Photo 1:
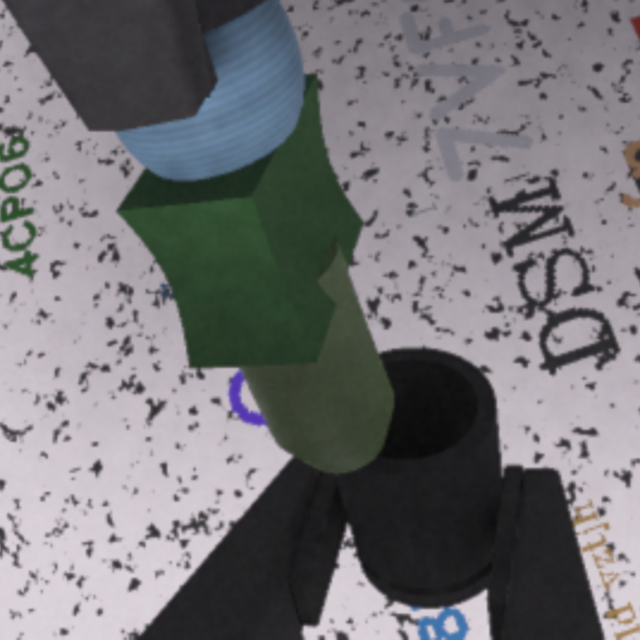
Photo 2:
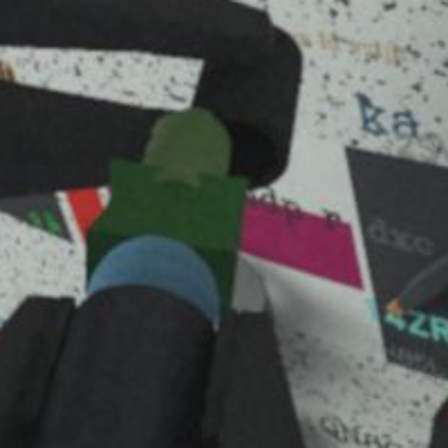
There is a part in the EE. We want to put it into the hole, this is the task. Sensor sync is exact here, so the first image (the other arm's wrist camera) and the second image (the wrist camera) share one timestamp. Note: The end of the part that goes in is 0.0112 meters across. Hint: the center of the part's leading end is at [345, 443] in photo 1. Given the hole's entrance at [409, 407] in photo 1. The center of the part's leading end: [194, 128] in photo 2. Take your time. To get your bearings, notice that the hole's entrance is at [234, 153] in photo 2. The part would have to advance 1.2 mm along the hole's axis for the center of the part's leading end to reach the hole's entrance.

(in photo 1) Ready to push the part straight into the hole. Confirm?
Not yet. Swing the part's tail end 8.5° right and 4.9° toward the camera, pivoting on its tip. Shift the part 6 mm right and 4 mm away from the camera. Then push it straight in.
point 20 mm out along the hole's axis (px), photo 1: [384, 237]
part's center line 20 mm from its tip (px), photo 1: [270, 264]
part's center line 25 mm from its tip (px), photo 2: [167, 239]
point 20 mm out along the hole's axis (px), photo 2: [212, 256]
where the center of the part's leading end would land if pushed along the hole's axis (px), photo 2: [195, 123]
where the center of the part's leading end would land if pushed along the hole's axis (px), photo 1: [347, 452]
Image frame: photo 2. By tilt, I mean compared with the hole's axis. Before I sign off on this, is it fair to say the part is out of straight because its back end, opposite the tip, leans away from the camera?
No
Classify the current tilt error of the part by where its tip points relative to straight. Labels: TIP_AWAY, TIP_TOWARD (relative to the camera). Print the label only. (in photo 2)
TIP_AWAY
